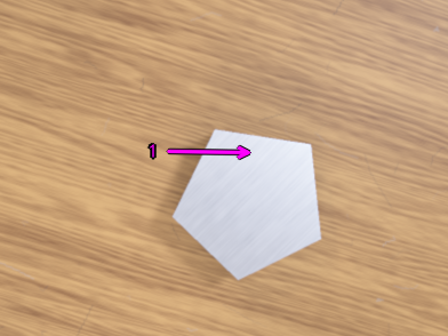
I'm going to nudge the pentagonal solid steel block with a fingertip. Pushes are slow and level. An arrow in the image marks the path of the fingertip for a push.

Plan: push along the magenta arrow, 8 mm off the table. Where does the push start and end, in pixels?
From [169, 151] to [248, 152]

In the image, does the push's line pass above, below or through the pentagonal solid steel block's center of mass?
Above it

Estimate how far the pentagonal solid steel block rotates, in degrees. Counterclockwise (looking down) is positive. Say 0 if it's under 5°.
-30
